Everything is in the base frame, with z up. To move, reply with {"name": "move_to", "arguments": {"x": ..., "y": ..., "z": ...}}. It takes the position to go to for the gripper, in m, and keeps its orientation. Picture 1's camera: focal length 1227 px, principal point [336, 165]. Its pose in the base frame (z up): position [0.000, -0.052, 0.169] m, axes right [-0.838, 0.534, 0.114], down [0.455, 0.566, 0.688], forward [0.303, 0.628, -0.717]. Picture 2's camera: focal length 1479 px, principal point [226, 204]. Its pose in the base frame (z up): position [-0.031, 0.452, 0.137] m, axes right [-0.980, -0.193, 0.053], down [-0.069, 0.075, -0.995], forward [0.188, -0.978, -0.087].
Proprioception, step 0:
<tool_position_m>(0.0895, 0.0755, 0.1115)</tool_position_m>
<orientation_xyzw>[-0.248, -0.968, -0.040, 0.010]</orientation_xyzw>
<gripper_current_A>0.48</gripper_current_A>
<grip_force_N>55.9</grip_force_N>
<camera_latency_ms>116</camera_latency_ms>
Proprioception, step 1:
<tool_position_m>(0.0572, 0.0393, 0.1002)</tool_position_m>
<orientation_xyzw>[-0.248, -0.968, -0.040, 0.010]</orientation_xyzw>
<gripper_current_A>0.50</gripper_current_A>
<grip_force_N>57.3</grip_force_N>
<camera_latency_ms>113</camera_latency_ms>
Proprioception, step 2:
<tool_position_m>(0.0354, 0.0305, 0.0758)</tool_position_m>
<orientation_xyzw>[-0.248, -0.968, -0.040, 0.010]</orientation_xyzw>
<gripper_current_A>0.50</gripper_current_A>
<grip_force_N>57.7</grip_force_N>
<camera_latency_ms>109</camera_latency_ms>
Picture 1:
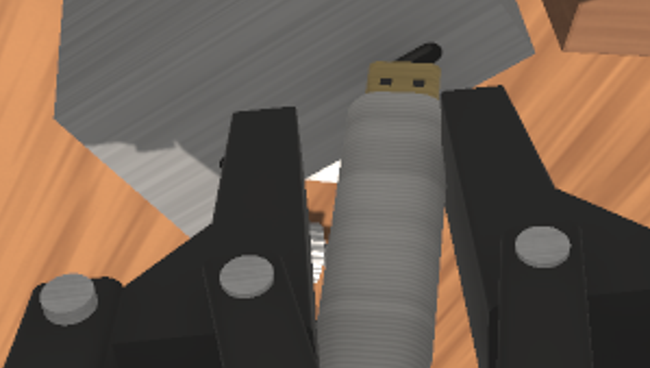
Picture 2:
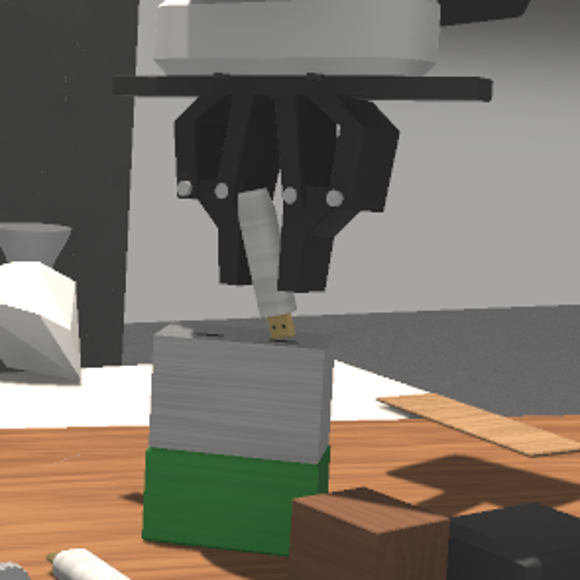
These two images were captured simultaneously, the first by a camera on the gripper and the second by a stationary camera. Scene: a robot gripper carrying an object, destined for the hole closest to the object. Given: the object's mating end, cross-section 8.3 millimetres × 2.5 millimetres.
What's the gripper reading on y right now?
0.0305

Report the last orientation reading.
[-0.248, -0.968, -0.040, 0.010]

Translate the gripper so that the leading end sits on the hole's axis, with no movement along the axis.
{"name": "move_to", "arguments": {"x": 0.0354, "y": 0.0312, "z": 0.0758}}

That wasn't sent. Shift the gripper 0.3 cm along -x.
{"name": "move_to", "arguments": {"x": 0.0324, "y": 0.0305, "z": 0.0758}}
